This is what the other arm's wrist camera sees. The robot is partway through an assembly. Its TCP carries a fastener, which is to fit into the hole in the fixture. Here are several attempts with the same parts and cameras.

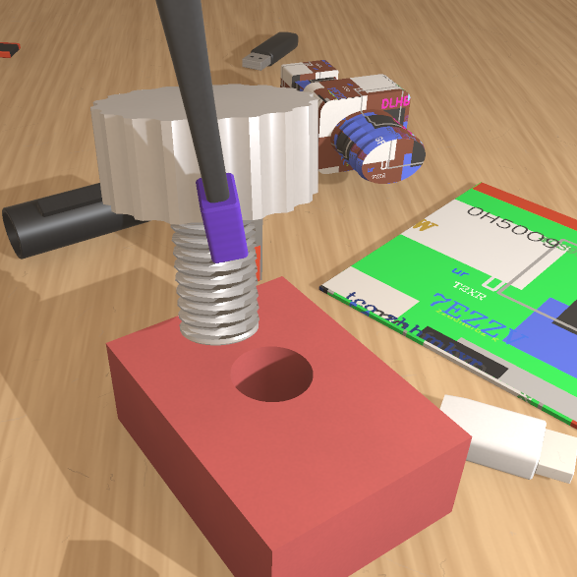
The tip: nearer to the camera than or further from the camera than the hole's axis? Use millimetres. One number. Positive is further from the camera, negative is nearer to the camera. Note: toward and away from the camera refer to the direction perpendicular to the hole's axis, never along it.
3

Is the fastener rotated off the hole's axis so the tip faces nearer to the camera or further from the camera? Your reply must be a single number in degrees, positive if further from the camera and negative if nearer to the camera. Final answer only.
-14
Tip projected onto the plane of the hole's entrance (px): [221, 365]

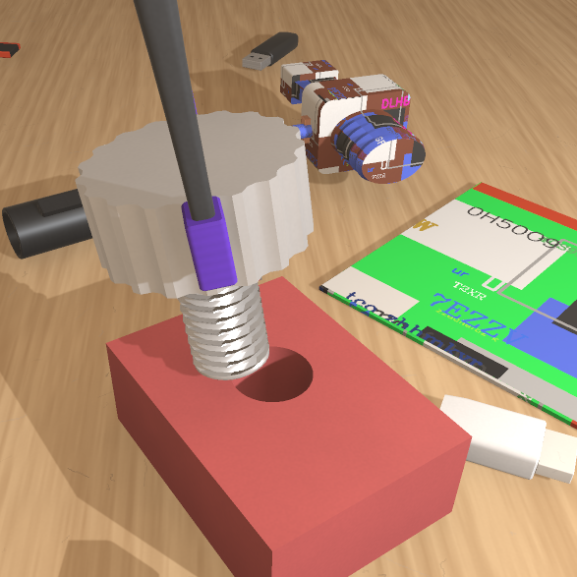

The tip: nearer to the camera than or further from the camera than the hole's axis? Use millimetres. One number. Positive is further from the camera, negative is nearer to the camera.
2

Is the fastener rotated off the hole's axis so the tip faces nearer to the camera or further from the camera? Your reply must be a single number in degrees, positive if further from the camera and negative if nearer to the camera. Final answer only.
-3
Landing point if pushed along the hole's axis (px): [232, 368]

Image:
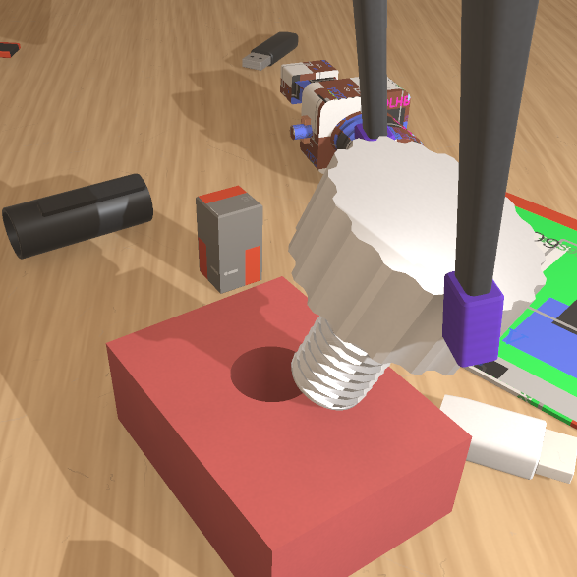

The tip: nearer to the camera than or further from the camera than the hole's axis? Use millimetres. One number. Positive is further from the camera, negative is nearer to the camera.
-5

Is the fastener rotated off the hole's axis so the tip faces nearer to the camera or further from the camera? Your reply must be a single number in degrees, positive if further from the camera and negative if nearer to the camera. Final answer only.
7
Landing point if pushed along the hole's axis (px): [325, 390]

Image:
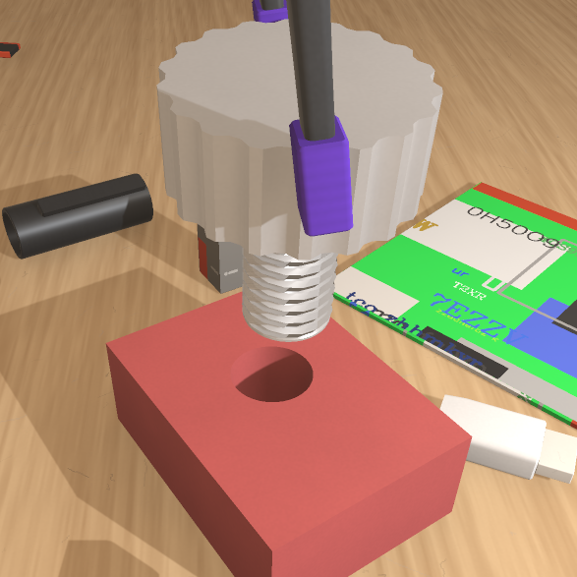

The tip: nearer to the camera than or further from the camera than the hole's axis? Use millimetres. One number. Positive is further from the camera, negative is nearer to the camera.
-11

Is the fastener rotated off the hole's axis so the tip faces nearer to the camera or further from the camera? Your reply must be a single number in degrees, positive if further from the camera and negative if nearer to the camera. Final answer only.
5
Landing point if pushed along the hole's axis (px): [283, 402]

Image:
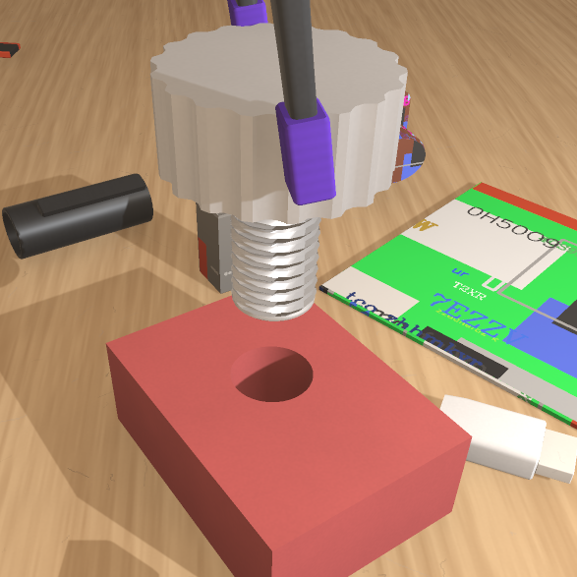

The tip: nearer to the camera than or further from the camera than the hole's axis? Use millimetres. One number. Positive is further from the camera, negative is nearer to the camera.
0

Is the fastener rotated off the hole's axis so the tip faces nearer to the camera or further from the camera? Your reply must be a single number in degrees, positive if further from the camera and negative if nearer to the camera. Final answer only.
0
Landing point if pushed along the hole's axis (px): [271, 373]

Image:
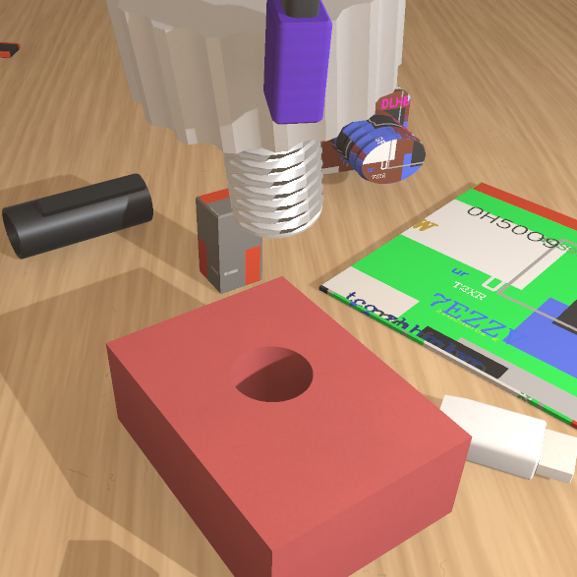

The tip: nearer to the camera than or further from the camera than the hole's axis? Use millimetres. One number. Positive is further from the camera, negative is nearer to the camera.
0

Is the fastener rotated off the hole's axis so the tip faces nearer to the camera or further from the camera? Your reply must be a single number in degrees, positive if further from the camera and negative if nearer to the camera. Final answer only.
13
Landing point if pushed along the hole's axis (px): [273, 373]

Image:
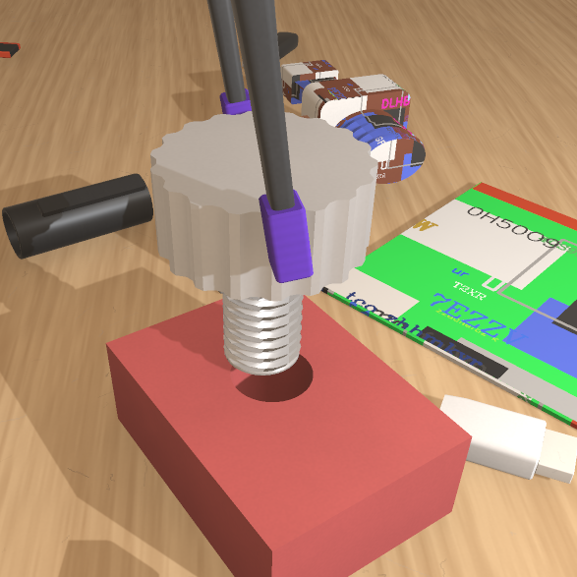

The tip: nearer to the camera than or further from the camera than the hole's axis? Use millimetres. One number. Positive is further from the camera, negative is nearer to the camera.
6

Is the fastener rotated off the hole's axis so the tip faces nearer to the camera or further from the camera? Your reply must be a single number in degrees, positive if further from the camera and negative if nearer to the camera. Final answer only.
0
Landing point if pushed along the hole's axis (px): [262, 358]

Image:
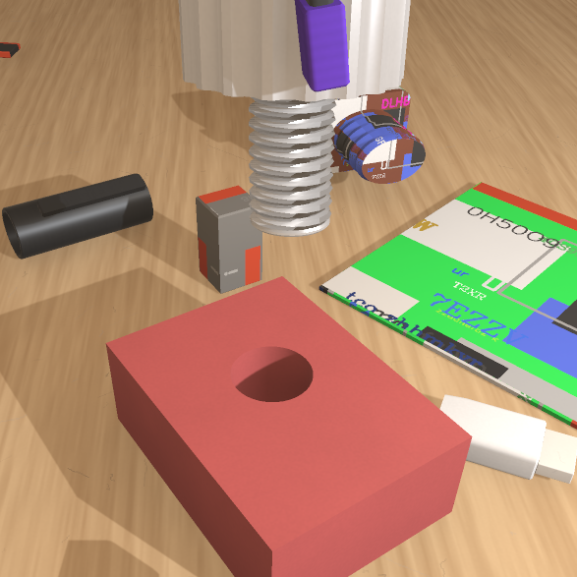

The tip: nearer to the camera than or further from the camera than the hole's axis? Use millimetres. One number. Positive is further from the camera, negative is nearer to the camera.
17

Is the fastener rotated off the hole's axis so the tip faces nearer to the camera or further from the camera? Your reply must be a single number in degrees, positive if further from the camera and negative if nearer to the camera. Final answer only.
-9
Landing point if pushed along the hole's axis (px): [285, 331]
